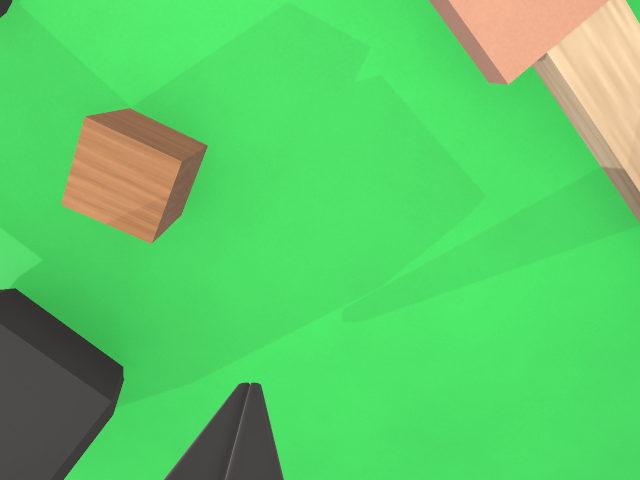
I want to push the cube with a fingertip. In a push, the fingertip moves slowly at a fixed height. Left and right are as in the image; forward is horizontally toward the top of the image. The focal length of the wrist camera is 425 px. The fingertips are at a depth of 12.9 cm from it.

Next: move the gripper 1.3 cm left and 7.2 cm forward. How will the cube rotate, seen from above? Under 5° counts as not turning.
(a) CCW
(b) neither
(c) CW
a

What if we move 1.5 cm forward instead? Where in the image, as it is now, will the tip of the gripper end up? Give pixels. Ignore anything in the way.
(248, 346)

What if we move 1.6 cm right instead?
(302, 388)

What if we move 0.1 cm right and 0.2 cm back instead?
(254, 392)

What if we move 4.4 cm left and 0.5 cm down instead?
(113, 376)

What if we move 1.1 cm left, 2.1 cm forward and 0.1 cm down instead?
(209, 328)

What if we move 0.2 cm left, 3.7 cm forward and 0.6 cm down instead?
(240, 268)
